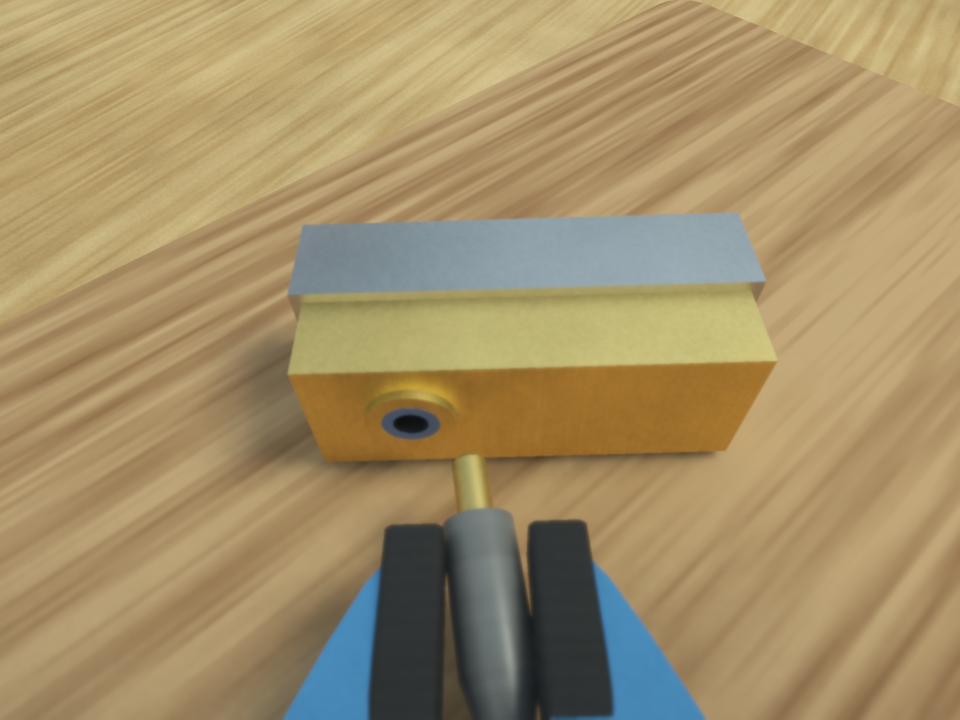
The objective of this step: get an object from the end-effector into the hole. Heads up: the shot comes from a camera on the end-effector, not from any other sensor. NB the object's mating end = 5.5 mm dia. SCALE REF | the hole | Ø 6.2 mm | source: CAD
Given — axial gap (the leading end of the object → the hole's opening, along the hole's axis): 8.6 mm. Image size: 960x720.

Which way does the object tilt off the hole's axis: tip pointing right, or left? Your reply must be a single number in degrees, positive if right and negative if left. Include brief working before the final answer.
Tip at (468, 458)
30 mm back along its center line: (497, 659)
If it were straight, that would be at (470, 661)
The difference has a component of 26.7 px right
At about 7.59 px/mm, that's 26.7 / 7.59 = 3.5 mm
Its rear end leans asin(3.5 / 30) = 7° that way, so its tip points left
Answer: -7
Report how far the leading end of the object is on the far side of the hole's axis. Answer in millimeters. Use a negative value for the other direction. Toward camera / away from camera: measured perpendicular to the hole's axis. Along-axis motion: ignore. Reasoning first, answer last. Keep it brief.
Tip at (468, 458), hole at (410, 424)
Gap along the axis ≈ 8.6 mm
Pushed straight in, it lands at (467, 413)
Its miss has a component of 11.5 px toward the camera
Scale that way ≈ 3.15 px/mm
Offset = 11.5 / 3.15 = 3.7 mm
Answer: -3.7
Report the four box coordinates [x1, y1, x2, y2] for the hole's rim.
[392, 414, 428, 433]
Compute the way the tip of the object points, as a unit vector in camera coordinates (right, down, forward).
[-0.14, -0.79, 0.60]
